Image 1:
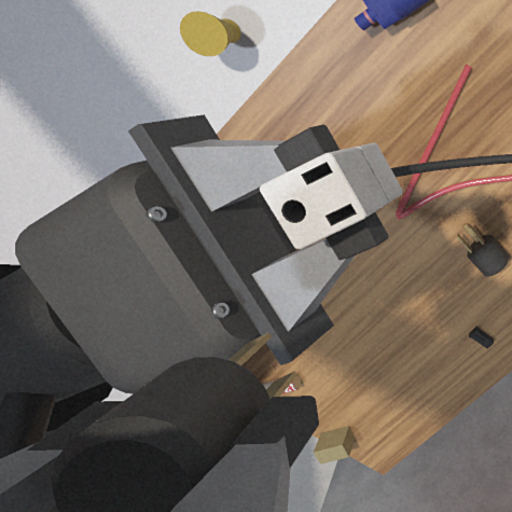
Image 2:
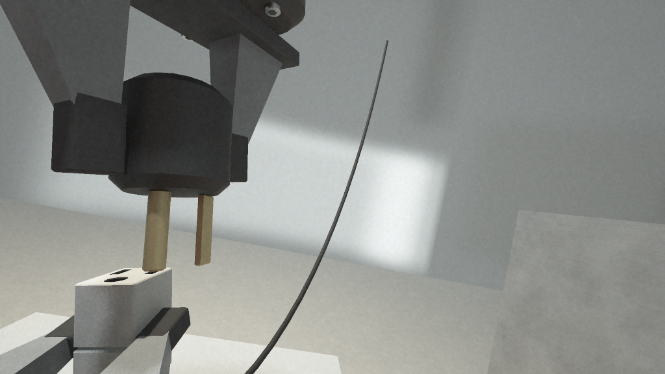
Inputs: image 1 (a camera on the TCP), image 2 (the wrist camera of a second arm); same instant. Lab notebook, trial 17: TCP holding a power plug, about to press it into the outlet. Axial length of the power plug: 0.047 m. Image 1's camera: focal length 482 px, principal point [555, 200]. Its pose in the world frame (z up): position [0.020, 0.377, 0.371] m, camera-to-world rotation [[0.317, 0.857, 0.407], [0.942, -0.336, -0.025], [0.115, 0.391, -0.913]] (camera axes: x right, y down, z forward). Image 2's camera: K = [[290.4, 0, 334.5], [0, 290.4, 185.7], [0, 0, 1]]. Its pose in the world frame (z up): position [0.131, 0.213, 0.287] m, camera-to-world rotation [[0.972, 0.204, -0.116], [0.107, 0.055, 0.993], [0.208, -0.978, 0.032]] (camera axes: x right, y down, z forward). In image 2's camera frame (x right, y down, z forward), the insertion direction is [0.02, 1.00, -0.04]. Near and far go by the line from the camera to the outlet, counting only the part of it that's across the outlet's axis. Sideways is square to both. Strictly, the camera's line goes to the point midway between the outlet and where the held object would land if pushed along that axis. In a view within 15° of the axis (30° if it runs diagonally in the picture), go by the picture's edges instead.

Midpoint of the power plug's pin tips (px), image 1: [256, 367]
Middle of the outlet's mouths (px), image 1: [312, 202]
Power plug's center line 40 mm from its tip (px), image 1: [152, 470]
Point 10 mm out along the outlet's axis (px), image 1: [294, 210]
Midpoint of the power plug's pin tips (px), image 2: [168, 267]
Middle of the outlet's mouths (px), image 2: [128, 274]
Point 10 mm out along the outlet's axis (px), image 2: [129, 247]
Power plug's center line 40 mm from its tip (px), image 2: [178, 116]
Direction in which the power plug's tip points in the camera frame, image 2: [0.02, 0.99, -0.15]
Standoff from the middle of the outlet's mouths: 9.7 mm
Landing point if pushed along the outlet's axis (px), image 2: [168, 306]
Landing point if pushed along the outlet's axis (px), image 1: [275, 349]
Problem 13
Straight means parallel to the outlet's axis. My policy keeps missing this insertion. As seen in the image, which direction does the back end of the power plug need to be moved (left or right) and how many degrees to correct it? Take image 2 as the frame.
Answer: Left, 3 degrees
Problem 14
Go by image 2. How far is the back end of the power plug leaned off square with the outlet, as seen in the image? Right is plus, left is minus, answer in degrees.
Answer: 3°
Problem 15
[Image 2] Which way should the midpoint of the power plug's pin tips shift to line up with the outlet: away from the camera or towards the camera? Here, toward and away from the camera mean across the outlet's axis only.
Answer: Away
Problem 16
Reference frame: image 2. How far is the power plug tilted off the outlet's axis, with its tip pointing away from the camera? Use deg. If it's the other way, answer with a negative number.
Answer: -5
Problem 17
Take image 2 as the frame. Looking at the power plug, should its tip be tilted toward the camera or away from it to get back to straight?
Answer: away
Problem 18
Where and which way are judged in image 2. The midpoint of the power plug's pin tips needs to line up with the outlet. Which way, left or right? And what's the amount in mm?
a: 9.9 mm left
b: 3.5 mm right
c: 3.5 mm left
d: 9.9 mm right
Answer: a
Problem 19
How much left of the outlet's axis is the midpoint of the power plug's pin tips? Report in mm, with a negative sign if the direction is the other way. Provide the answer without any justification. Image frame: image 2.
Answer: -9.9
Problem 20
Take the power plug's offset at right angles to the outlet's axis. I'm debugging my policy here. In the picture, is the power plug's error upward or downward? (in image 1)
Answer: Downward
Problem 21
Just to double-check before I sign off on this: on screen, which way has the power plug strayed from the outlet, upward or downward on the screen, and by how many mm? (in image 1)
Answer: Downward, 27.5 mm
